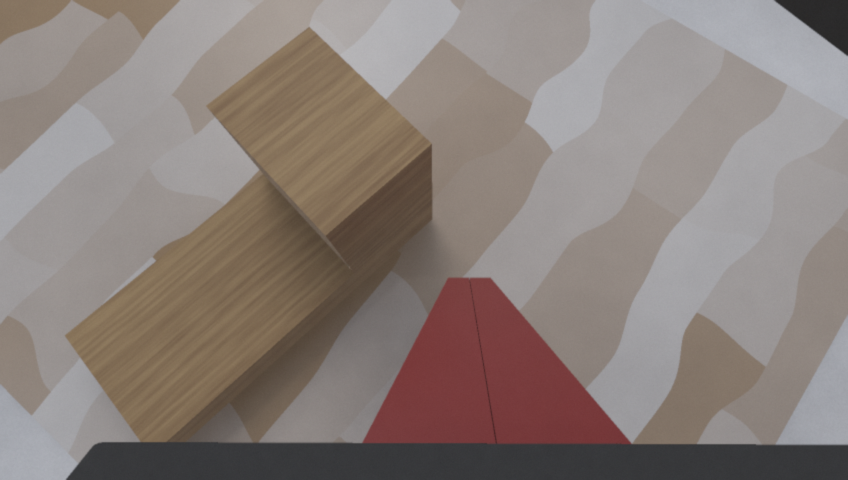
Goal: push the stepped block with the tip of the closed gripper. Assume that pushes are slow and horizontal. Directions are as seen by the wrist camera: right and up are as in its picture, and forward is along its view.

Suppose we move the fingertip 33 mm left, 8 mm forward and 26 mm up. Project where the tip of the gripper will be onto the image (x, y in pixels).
[359, 214]

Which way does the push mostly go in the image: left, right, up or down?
left

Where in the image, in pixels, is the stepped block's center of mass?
[291, 227]

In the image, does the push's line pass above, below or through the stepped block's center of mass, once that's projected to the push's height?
Above it

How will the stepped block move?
It slides, and turns counterclockwise by about 10° (seen from above).
